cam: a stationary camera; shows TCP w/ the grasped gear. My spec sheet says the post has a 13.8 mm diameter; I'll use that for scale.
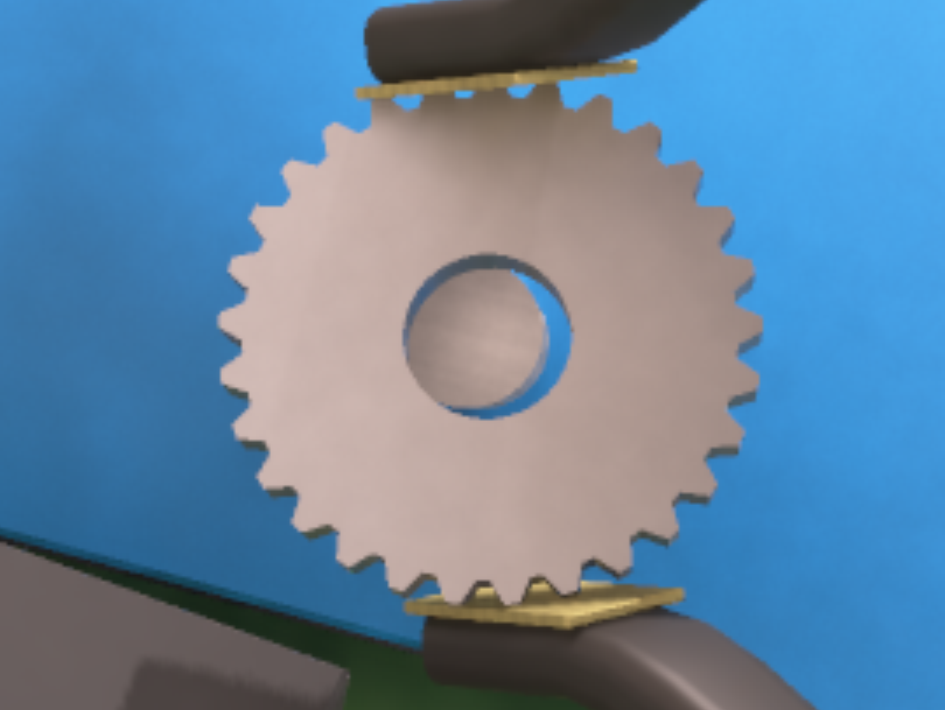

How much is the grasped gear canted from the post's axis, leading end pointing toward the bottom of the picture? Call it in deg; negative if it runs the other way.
8

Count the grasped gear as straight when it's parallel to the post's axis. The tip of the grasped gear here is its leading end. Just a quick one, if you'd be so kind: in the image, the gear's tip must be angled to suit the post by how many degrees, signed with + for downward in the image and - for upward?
-8°

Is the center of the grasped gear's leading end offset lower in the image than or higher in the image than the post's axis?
Lower

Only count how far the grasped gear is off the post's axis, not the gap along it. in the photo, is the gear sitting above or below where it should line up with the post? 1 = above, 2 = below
2

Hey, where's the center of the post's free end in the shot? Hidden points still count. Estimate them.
(466, 332)

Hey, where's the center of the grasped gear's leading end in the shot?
(490, 348)

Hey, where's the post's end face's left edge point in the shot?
(391, 333)

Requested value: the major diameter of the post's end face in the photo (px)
152

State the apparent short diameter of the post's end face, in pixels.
149

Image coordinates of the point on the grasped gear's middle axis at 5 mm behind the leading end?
(488, 340)

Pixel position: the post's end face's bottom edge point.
(466, 408)

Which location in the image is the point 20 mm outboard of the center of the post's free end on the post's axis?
(458, 327)

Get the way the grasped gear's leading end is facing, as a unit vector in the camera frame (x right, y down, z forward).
[0.18, 0.13, 0.97]

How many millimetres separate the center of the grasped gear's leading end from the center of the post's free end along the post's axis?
Hard to tell from nearly end-on: about 0 to 32 mm. A look from the side would settle it.

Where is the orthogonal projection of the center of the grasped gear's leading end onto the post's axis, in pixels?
(457, 327)

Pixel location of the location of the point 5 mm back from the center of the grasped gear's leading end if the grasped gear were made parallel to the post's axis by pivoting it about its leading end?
(488, 347)

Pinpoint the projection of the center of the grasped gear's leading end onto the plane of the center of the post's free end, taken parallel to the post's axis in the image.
(497, 353)
